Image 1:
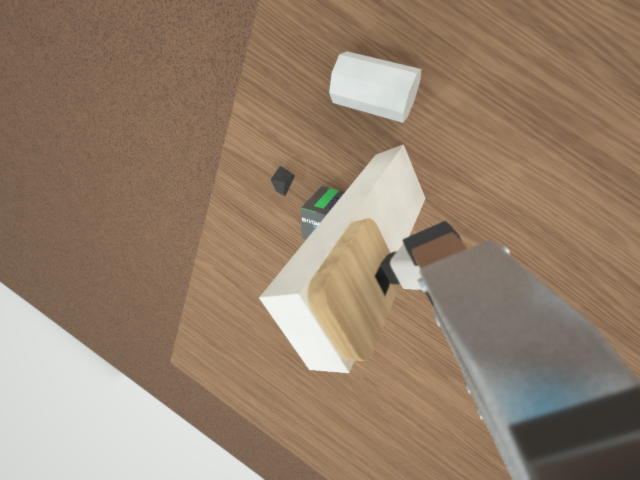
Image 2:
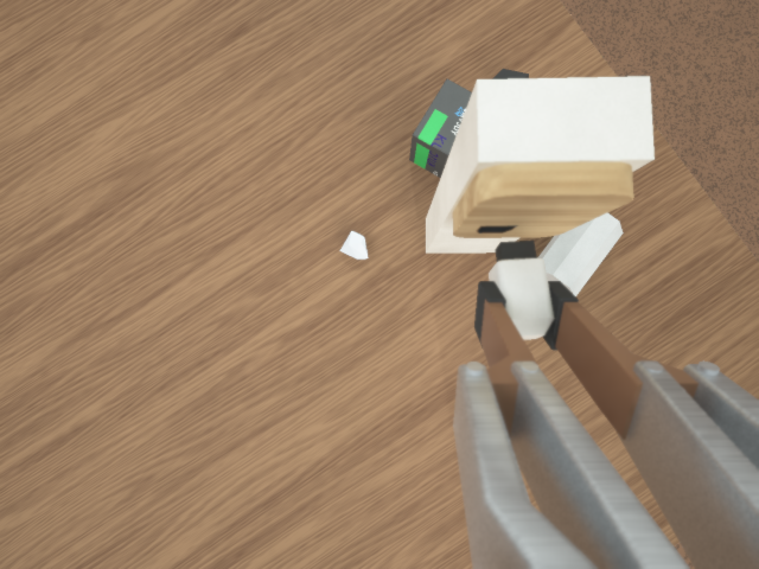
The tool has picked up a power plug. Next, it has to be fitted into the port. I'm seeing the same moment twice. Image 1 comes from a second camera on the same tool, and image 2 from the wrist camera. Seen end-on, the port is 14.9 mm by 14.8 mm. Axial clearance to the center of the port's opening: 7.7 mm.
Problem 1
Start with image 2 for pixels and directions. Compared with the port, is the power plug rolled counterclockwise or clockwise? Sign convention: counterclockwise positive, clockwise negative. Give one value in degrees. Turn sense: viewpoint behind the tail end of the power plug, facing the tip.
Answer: -0.6
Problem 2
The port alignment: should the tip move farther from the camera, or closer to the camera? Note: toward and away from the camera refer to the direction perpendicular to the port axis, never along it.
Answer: Closer
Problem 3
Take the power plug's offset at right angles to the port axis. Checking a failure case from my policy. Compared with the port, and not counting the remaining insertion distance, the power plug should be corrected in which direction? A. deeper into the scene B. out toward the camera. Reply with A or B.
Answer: B
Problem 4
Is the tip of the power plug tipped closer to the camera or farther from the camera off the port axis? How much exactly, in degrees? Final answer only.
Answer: Farther, 10.7°
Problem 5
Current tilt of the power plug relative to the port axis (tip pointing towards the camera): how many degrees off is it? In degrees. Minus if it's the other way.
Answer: -10.7
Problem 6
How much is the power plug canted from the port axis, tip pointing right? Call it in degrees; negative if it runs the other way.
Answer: -6.0
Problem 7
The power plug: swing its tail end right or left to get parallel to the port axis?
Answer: Left
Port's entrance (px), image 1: x=383, y=278
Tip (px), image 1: x=391, y=266
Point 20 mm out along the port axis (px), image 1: x=416, y=274
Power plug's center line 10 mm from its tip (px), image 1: x=406, y=265
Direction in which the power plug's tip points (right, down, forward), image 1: [-0.65, 0.09, 0.76]
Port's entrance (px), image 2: x=494, y=229
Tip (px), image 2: x=511, y=247
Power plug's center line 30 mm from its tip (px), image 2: x=522, y=314
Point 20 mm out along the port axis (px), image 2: x=495, y=275
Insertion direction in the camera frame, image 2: [0.00, -1.00, 0.07]
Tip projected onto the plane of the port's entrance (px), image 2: x=511, y=229
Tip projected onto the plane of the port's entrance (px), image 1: x=378, y=267
